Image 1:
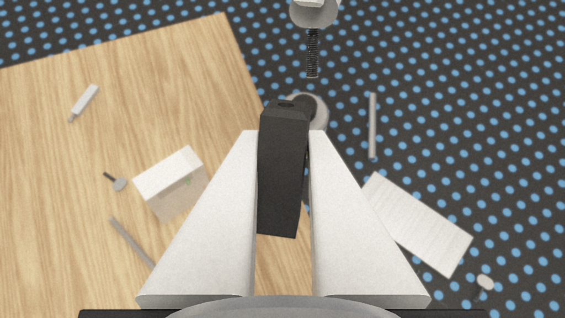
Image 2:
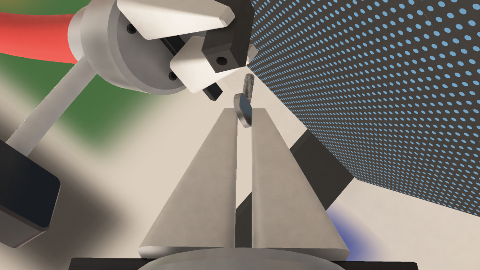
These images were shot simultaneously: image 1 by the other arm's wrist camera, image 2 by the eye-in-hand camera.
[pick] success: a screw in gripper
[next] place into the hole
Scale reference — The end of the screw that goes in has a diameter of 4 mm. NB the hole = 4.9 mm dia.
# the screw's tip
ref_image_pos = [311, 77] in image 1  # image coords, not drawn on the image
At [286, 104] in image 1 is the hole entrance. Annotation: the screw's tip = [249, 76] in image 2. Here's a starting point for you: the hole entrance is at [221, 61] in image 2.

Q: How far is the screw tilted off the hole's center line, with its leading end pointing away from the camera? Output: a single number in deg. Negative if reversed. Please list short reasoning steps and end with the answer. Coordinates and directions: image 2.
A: If it were straight, the screw would be seen about 45° from end-on
It's seen about 40° from end-on
Its rear end leans 45 - 40 = 5° closer to the camera, so its leading end points farther from the camera
Answer: 5
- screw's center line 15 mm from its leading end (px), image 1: [313, 25]
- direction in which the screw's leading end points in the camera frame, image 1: [-0.01, 0.94, 0.34]
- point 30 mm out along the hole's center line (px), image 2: [209, 116]
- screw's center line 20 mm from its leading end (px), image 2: [244, 111]
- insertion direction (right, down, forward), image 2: [0.13, -0.81, 0.58]
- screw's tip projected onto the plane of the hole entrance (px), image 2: [251, 65]
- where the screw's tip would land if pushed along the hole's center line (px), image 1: [309, 98]
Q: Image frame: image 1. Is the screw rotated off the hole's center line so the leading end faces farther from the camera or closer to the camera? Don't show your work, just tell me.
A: closer
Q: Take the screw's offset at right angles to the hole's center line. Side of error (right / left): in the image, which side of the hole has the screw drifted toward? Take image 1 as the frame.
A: Right
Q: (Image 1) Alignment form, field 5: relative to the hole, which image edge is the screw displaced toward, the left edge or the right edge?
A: Right edge
